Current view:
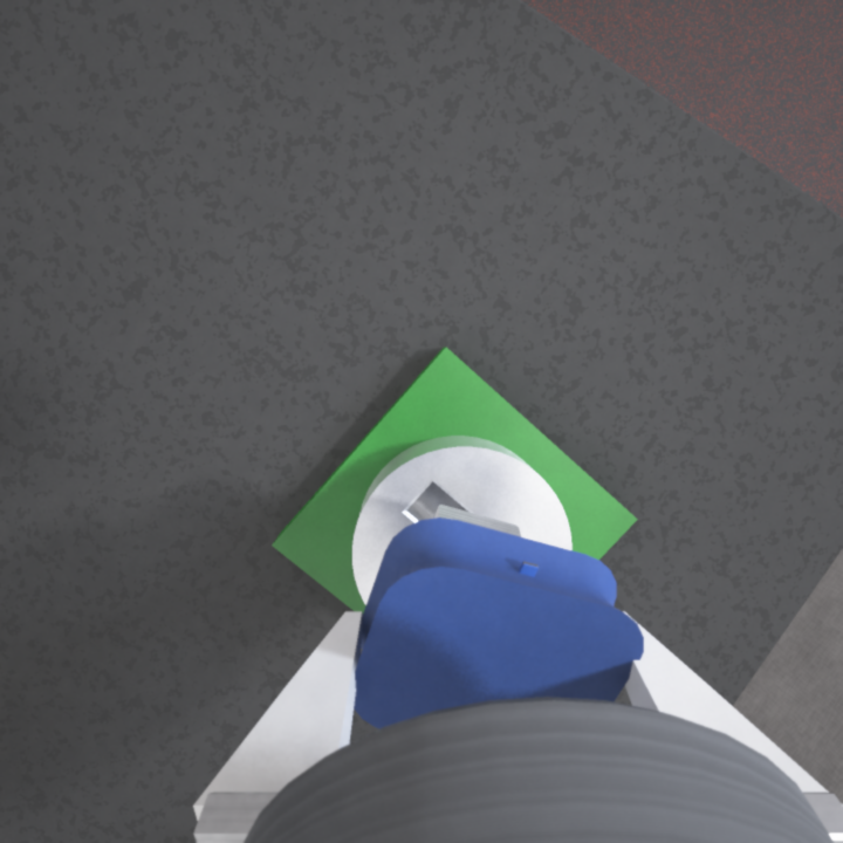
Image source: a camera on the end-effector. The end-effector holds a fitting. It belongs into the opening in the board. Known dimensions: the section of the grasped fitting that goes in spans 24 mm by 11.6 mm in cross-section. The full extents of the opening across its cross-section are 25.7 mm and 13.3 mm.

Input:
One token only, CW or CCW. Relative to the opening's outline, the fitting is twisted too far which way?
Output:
CCW

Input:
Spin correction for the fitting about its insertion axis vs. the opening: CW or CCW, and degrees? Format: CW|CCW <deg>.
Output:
CW 24.2

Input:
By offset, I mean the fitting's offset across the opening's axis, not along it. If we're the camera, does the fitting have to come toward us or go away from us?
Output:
away from us

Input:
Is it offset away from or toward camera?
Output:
Toward

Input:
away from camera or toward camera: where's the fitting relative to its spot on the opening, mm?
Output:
toward camera, 3.3 mm

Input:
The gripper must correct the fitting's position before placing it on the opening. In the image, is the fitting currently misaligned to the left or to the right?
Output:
To the right

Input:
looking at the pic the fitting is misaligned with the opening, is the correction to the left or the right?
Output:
to the left

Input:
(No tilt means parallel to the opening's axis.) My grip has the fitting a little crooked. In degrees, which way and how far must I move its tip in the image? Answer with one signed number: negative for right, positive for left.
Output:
6.4°

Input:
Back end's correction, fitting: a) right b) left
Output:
a

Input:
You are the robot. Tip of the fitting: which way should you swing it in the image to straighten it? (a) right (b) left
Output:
b

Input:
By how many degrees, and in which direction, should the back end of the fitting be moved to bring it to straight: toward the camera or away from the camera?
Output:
14.4°, toward the camera

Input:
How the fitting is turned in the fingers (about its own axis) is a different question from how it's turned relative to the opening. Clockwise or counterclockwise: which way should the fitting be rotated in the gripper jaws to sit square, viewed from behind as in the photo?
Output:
Counterclockwise

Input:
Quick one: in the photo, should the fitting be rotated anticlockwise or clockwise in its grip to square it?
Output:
It should be rotated anticlockwise in its grip.
